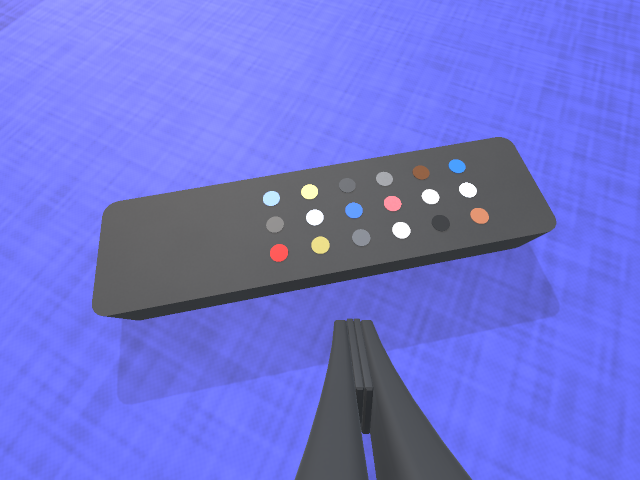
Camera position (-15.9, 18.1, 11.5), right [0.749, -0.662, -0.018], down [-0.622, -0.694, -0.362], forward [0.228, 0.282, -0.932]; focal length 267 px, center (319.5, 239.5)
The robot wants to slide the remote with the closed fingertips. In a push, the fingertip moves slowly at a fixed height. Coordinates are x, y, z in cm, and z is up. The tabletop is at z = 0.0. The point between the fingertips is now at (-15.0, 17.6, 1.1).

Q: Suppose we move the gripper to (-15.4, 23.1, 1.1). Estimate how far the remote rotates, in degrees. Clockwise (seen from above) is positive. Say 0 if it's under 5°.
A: 18

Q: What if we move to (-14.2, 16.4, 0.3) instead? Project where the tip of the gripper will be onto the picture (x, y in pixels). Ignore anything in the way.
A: (389, 346)

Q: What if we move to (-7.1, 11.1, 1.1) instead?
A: (634, 326)
